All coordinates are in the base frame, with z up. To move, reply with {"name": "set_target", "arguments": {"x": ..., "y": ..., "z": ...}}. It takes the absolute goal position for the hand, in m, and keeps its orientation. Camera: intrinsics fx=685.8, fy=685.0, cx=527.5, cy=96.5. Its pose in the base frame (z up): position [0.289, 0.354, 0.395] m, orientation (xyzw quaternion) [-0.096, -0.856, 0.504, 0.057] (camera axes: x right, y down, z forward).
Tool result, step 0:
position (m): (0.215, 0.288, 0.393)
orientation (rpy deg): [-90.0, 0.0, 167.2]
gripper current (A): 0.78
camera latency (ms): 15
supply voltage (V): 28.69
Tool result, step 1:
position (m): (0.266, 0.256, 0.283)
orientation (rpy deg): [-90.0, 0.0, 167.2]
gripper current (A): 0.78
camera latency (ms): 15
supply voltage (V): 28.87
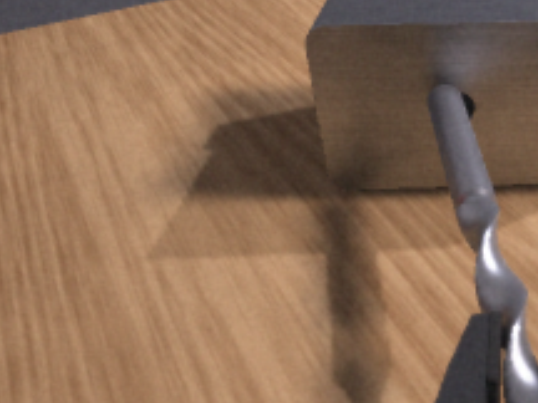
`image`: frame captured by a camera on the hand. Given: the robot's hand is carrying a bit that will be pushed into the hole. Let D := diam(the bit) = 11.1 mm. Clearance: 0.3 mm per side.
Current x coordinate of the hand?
0.266
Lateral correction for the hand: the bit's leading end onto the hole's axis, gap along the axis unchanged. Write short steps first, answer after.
Now at (0.266, 0.256, 0.283)
Move by (-0.004, 0.001, -0.006)
x: 0.266 - 0.004 = 0.262
y: 0.256 + 0.001 = 0.257
z: 0.283 - 0.006 = 0.277
Final answer: {"name": "set_target", "arguments": {"x": 0.262, "y": 0.257, "z": 0.277}}
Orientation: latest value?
[-90.0, 0.0, 167.2]
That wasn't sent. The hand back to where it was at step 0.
{"name": "set_target", "arguments": {"x": 0.215, "y": 0.288, "z": 0.393}}
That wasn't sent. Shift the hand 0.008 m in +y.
{"name": "set_target", "arguments": {"x": 0.266, "y": 0.264, "z": 0.283}}
